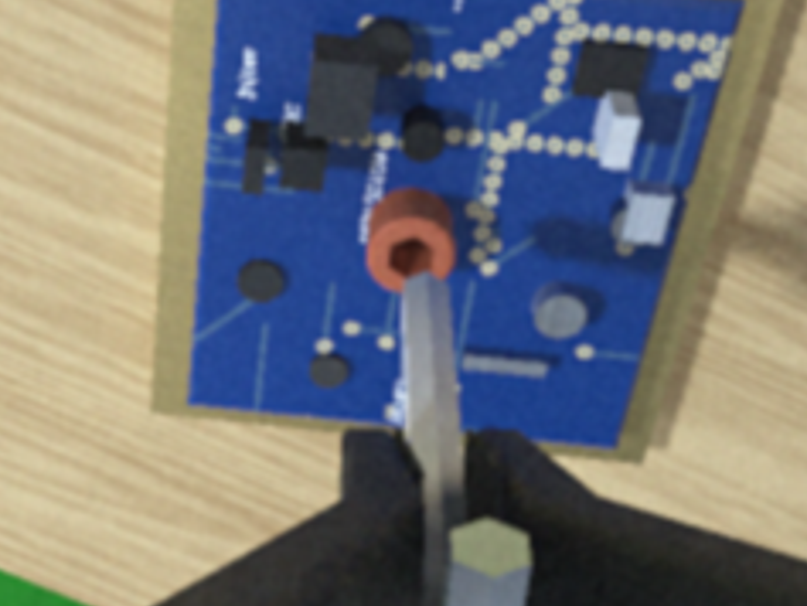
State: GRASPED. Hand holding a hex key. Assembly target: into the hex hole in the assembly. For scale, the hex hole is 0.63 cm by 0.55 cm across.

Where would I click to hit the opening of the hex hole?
(411, 257)
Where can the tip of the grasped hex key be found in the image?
(424, 291)
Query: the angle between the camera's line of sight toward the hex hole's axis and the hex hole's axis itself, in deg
31
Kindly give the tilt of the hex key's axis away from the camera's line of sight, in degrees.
32
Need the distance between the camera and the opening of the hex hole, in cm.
18.9 cm
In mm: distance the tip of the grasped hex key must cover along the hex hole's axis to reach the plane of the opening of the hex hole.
11.3 mm
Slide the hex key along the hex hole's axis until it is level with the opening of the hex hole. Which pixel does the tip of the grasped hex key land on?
(421, 242)
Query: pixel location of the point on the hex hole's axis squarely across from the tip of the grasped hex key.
(413, 307)
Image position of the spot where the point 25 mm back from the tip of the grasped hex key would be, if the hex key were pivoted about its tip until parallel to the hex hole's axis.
(432, 420)
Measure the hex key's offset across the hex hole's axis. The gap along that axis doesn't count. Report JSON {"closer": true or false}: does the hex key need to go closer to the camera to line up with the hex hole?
{"closer": false}
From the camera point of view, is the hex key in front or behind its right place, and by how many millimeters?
In front, 2.1 mm
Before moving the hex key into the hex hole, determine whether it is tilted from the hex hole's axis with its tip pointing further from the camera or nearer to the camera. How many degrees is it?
0°
